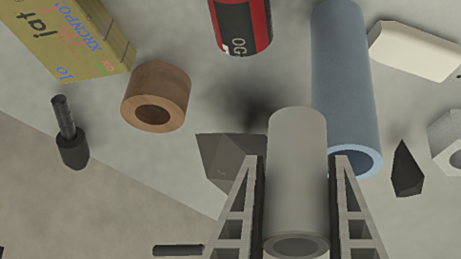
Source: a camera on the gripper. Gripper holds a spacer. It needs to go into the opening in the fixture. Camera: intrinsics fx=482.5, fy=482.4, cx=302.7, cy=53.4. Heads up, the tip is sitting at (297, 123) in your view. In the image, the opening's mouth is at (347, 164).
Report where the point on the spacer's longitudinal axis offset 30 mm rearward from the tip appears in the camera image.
(296, 242)

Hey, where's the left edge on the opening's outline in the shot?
(321, 164)

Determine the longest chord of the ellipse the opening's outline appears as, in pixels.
53 px

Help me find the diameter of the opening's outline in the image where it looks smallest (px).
28 px

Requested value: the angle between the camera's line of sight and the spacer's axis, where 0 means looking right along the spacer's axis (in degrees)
54°

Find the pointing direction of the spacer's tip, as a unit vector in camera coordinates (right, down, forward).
[0.00, -0.72, 0.70]

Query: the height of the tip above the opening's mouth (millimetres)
3 mm

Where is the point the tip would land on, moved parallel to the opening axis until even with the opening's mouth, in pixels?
(297, 112)

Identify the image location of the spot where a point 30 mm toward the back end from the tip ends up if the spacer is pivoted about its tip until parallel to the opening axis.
(296, 242)

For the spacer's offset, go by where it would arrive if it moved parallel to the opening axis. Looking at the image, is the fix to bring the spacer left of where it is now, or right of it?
The fix is to bring it right.

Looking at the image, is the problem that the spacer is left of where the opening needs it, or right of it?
It's left of it.

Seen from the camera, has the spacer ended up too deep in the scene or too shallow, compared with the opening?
Too shallow

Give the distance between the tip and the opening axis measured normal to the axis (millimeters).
29 mm
